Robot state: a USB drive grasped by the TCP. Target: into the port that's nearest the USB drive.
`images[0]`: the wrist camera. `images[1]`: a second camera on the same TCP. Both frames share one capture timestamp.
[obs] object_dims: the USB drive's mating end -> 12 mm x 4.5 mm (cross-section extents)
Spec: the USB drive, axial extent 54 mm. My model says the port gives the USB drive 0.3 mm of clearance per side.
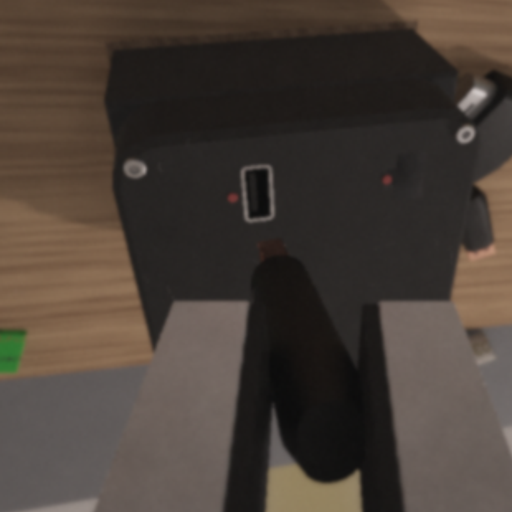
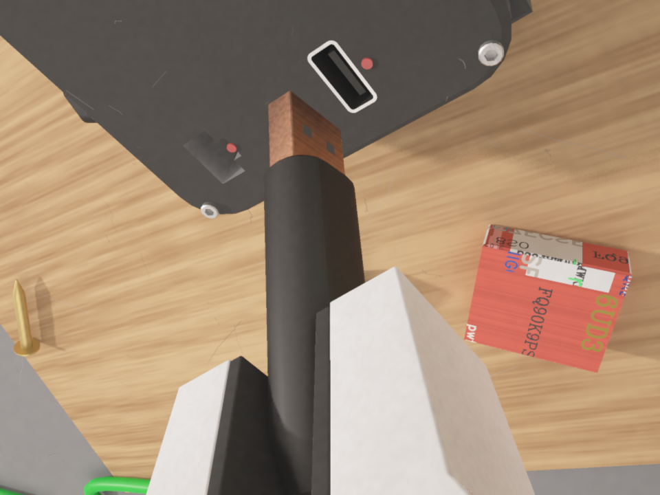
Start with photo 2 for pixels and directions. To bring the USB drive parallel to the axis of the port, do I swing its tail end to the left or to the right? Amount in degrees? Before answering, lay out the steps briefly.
Tip at (305, 117)
30 mm back along its center line: (317, 297)
If it were straight, that would be at (258, 259)
The difference has a component of 68.8 px to the right
At about 8.17 px/mm, that's 68.8 / 8.17 = 8.4 mm
Its tail end leans asin(8.4 / 30) = 16° that way, so its tip points to the left
Final answer: Left, 16°
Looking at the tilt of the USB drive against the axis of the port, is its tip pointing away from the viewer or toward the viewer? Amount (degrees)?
Toward, 12°
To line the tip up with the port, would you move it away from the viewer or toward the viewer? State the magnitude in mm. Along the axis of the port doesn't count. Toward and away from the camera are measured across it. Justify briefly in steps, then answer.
Photo 2: tip at (305, 117), port at (342, 78)
Photo 1: tip at (272, 269), port at (258, 194)
Let g be the gap along the axis, d the offset away from photo 2's camera, and s the offset to the right in photo 2
s ≈ -4.0 mm
In photo 2 it looks 7.0 mm out along the axis: 0.51 g + 0.86 d + 0.03 s = 7.0
In photo 1 it looks 14.6 mm out along the axis: 0.55 g - 0.4 d - 0.73 s = 14.6
Solving: g = 19.0 mm, d = -3.0 mm
Final answer: Away, 3.0 mm
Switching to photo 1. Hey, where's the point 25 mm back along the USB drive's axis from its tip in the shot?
(291, 325)
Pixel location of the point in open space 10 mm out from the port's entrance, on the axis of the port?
(264, 221)
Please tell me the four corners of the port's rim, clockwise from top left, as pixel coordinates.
(243, 169), (268, 166), (271, 216), (248, 219)
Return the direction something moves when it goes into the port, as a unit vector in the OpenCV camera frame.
[-0.21, -0.59, 0.78]
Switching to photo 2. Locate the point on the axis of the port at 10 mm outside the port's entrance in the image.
(334, 108)
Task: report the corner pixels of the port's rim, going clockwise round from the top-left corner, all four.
(309, 57), (332, 42), (374, 97), (352, 110)
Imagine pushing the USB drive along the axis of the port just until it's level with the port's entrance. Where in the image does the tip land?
(325, 56)
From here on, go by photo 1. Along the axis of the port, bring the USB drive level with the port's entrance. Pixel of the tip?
(259, 213)
